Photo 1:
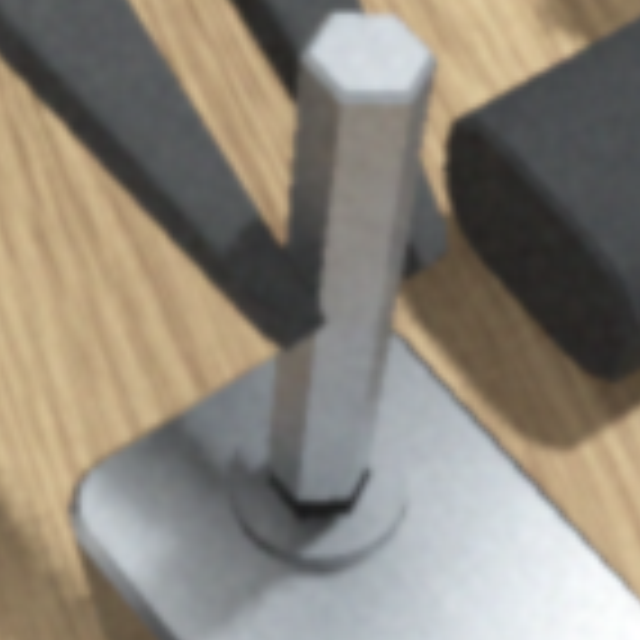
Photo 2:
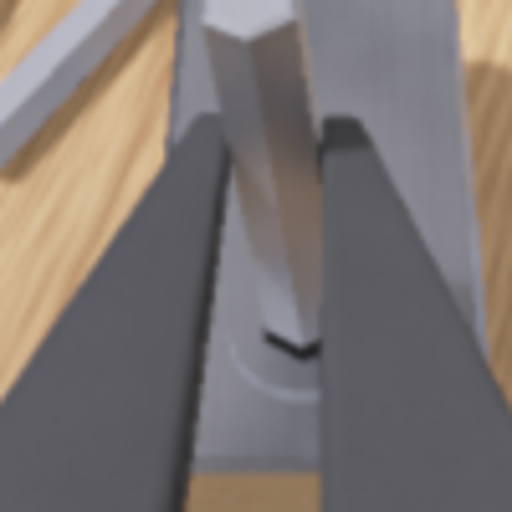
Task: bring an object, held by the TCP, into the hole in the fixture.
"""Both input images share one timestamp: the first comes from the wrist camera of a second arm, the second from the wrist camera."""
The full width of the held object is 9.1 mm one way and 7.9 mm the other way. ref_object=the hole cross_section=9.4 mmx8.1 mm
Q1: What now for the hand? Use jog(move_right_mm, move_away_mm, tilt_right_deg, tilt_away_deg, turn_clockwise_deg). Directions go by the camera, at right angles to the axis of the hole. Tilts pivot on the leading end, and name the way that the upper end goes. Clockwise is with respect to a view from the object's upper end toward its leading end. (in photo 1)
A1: jog(0.1, 0.0, -5, -3, -1)
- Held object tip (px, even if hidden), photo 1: (318, 464)
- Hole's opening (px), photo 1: (319, 477)
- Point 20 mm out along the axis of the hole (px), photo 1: (316, 350)
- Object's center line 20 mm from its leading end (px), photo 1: (336, 321)
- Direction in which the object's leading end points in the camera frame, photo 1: [-0.16, 0.47, 0.87]
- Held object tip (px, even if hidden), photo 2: (304, 310)
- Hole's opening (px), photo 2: (303, 322)
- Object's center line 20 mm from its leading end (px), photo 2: (284, 196)
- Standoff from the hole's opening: 2.3 mm
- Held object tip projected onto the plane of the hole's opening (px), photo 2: (304, 322)
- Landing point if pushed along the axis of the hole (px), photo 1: (318, 478)
